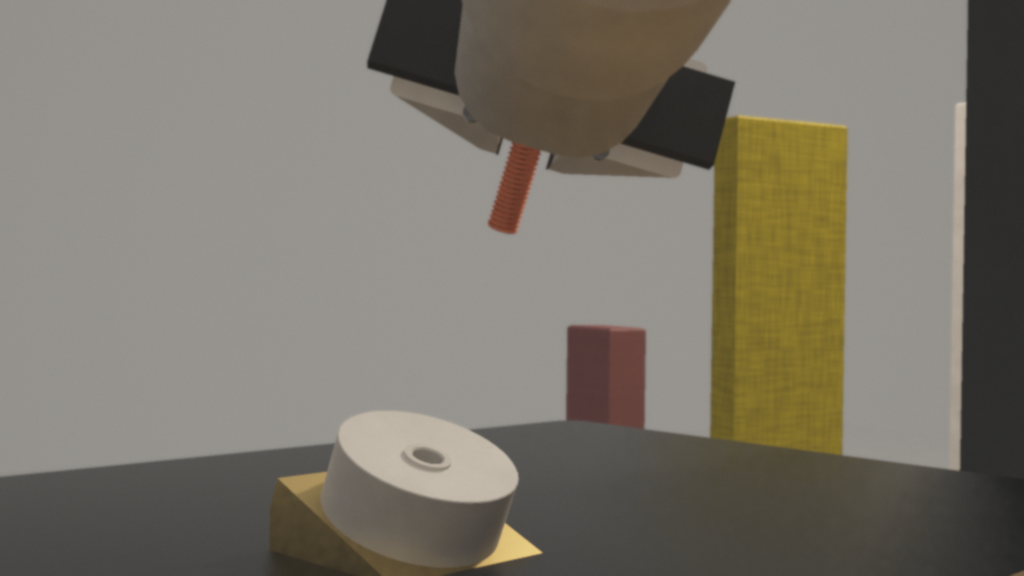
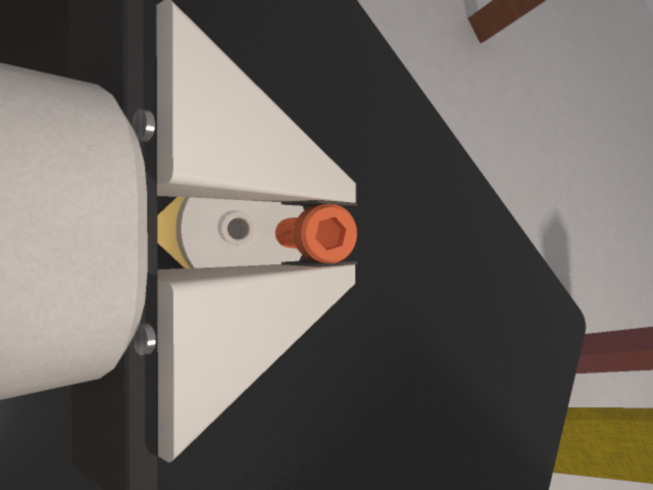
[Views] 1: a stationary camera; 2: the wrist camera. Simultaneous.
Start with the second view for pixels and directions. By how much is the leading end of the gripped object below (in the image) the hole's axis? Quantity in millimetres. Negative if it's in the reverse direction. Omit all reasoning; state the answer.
1.9

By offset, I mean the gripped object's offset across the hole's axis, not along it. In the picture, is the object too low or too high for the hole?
It's too low in the picture.

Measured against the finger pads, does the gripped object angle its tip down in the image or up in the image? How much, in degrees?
0°

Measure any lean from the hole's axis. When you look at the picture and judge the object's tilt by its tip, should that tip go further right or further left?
The tip should go further left.
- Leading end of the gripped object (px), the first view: x=501, y=228
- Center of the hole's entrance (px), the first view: x=428, y=455
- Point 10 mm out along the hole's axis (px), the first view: x=436, y=428
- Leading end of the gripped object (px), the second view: x=288, y=232
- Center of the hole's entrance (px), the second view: x=238, y=228
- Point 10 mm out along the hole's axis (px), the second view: x=242, y=228
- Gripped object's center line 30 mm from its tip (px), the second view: x=319, y=233
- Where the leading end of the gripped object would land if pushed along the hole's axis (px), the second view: x=237, y=232
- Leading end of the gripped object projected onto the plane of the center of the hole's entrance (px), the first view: x=433, y=457

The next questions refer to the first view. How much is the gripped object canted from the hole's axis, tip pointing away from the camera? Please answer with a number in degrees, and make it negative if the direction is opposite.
2

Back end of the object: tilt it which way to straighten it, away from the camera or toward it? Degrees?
Away from the camera, 2°

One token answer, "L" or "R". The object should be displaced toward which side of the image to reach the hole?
L

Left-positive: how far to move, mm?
1.9 mm
